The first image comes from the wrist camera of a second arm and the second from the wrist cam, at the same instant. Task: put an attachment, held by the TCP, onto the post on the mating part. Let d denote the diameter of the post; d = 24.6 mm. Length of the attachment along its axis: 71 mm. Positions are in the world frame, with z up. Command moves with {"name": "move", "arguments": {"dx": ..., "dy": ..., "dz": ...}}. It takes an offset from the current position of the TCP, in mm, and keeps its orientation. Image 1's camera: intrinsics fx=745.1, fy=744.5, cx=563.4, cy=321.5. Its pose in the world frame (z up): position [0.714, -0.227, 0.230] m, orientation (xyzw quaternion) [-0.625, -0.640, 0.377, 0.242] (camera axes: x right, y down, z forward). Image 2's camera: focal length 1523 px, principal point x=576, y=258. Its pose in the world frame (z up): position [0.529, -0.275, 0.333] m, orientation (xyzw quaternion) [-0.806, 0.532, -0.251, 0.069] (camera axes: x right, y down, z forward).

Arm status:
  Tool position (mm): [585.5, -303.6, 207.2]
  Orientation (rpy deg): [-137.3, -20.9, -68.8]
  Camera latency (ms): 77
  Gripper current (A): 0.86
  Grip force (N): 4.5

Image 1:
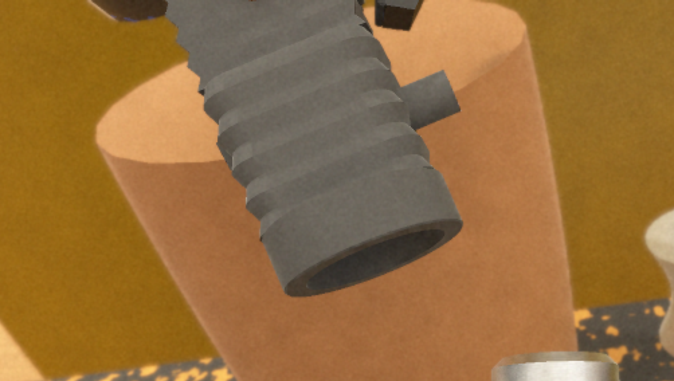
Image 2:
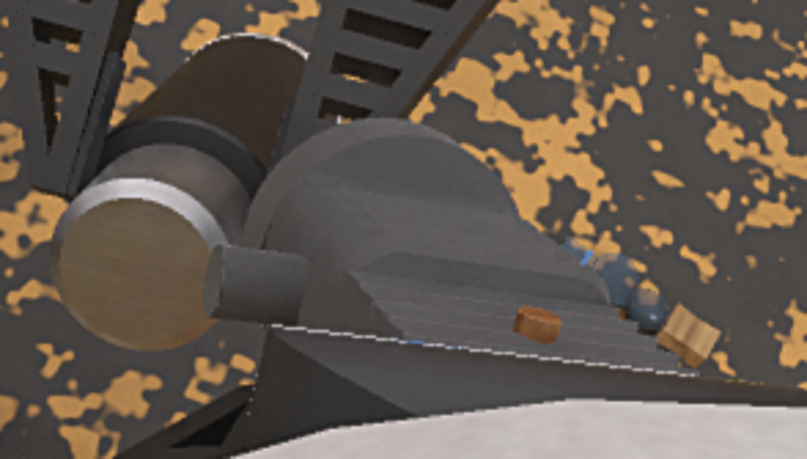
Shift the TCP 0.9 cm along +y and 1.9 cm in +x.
{"name": "move", "arguments": {"dx": 19.0, "dy": 9.0, "dz": 0.0}}
